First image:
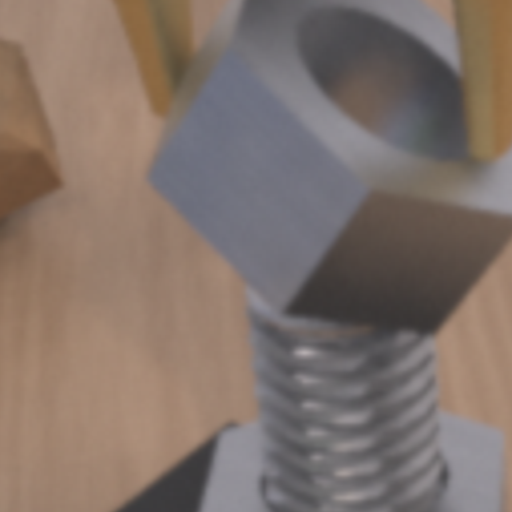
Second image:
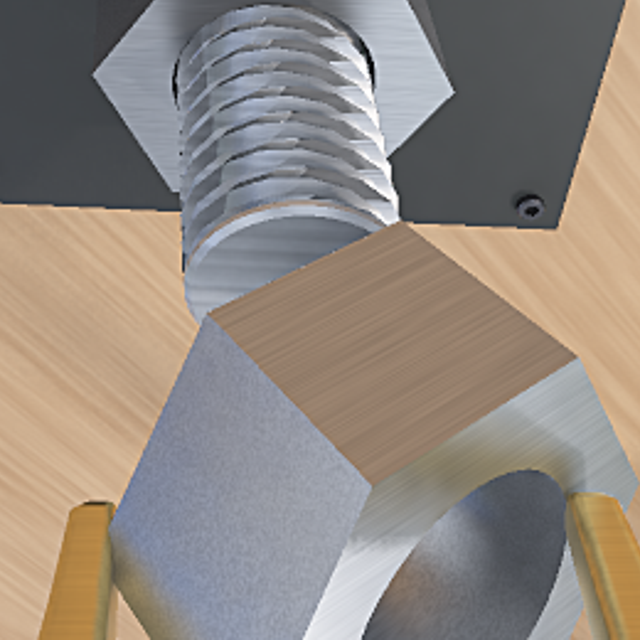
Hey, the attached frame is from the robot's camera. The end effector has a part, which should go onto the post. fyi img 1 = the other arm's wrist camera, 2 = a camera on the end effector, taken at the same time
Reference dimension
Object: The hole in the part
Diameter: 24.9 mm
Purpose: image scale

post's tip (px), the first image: (338, 278)
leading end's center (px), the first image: (304, 207)
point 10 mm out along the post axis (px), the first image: (332, 206)
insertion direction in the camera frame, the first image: [0.07, 0.82, 0.56]
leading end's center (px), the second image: (299, 435)
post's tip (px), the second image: (298, 292)
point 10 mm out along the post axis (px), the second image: (309, 384)
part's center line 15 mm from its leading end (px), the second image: (415, 560)
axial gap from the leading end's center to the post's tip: 11.9 mm
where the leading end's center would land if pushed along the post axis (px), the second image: (287, 323)
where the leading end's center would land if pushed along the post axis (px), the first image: (312, 294)
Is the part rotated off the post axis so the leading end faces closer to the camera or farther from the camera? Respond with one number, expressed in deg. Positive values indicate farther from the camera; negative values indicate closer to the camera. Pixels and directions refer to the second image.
6
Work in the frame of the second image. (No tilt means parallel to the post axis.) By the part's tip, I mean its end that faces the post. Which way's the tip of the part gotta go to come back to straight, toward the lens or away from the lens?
Toward
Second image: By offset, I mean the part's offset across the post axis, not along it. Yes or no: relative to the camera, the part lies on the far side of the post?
Yes
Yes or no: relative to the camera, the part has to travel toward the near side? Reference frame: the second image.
Yes
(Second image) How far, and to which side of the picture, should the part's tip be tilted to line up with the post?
34° to the right
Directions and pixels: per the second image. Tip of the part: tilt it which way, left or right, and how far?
34° to the right
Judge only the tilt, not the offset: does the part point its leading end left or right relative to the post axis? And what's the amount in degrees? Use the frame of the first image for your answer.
33 deg left
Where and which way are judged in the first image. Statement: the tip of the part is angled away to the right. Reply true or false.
false
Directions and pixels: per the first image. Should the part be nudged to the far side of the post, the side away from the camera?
Yes
